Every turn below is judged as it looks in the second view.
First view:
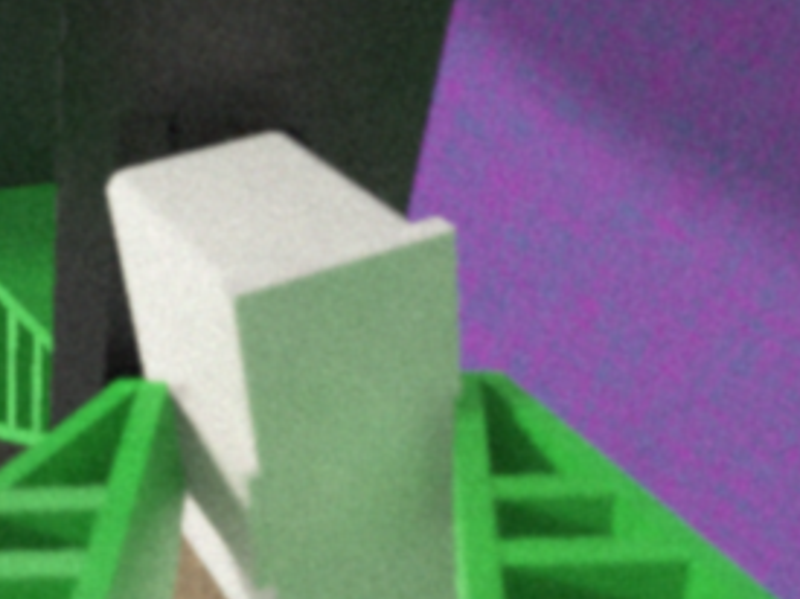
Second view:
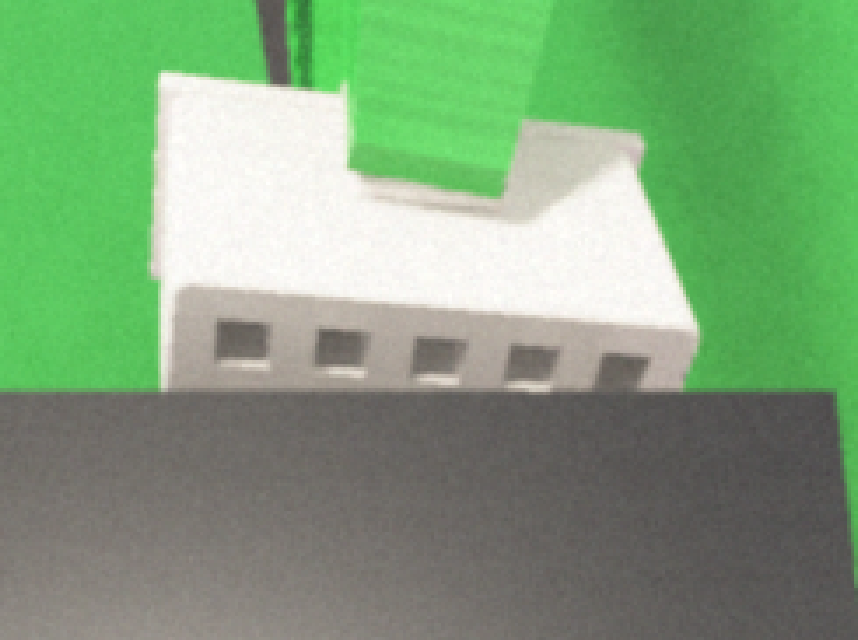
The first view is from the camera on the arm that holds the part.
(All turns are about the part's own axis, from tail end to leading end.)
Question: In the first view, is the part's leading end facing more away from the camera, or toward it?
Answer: away
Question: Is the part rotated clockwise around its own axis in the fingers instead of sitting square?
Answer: yes
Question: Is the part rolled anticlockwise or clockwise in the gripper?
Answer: clockwise
